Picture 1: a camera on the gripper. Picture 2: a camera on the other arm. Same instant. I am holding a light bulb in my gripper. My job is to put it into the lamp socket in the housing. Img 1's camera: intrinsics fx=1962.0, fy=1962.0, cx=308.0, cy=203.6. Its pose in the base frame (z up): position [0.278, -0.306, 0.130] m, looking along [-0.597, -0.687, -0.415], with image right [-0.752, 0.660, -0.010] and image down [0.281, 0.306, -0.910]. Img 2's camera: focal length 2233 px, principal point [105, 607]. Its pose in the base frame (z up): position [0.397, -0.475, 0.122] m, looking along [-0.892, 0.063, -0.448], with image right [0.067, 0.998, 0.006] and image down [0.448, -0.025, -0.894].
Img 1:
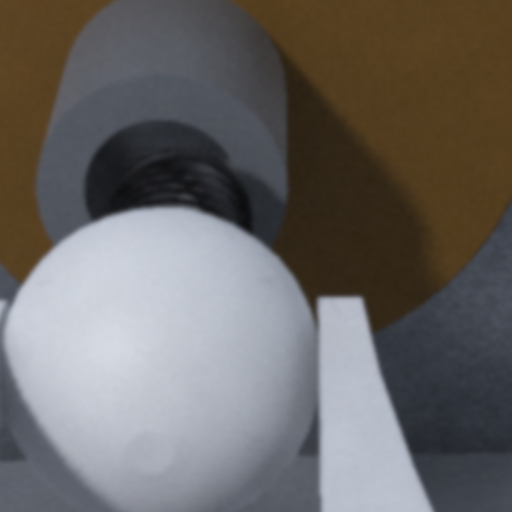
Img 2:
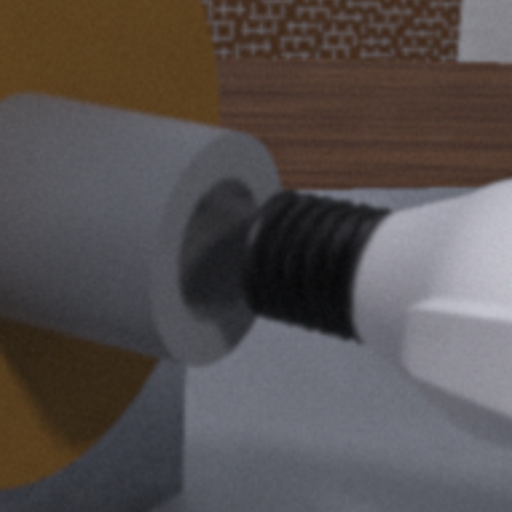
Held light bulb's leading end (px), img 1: [181, 211]
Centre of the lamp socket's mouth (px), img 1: [161, 192]
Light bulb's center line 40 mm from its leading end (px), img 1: [152, 431]
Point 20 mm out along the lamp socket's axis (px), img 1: [150, 284]
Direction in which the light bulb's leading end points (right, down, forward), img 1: [0.00, -0.42, 0.91]
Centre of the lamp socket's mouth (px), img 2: [219, 251]
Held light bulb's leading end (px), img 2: [273, 253]
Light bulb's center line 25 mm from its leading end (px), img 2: [487, 303]
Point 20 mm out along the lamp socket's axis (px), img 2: [386, 288]
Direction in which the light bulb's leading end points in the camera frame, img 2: [-0.80, -0.28, 0.54]
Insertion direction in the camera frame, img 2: [-0.80, -0.27, 0.53]
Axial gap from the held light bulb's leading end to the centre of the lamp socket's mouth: 5 mm
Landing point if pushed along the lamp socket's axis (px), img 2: [231, 243]
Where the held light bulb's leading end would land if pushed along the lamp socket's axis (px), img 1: [184, 189]
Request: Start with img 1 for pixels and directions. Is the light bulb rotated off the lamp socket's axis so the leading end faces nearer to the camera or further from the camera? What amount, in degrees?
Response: 0°
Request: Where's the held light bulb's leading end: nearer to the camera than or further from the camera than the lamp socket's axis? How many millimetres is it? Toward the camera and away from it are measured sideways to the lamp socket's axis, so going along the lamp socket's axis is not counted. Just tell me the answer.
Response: Nearer, 1 mm
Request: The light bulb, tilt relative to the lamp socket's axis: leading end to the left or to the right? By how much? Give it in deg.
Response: Right, 1°
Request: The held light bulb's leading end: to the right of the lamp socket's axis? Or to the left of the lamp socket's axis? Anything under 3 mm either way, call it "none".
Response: none
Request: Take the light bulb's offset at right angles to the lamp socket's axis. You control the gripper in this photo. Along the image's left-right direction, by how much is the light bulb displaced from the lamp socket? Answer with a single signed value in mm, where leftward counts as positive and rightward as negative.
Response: -2 mm
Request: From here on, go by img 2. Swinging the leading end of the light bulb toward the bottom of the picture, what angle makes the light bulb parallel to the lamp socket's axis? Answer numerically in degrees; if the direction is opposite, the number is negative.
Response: 1
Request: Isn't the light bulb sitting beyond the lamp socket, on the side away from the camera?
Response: Yes
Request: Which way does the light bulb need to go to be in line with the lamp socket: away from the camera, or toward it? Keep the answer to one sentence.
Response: It needs to go toward the camera.
